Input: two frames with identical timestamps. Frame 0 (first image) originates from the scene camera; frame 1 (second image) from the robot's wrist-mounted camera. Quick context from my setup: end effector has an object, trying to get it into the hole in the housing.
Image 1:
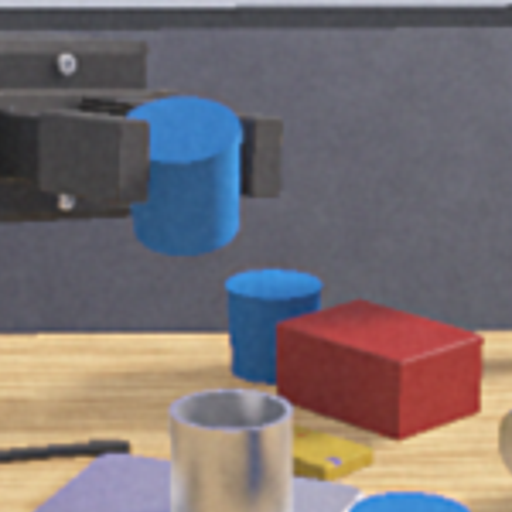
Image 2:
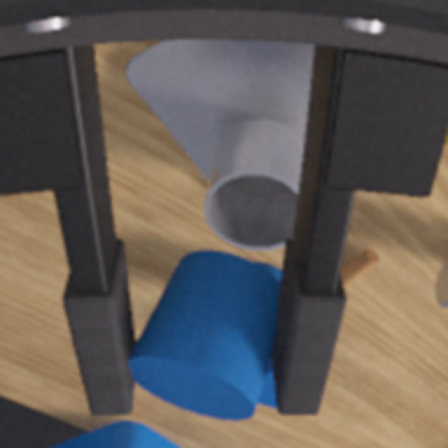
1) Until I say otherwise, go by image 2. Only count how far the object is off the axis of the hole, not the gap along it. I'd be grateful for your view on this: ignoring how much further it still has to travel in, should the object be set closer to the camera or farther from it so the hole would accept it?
farther

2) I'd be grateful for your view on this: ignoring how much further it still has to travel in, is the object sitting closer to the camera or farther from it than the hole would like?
closer

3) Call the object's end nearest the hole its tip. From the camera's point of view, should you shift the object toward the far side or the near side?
The far side

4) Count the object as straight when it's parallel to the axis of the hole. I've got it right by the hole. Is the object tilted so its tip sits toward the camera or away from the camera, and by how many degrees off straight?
Tip toward the camera, 13.5°

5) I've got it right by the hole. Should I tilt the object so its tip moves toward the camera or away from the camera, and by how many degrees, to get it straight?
Tip away from the camera, 13.5°

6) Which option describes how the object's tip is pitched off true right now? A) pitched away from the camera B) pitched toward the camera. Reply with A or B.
B

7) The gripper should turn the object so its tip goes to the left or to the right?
So the tip goes to the left.

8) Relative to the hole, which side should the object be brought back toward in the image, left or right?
Right

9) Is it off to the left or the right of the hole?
left

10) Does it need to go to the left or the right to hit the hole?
right
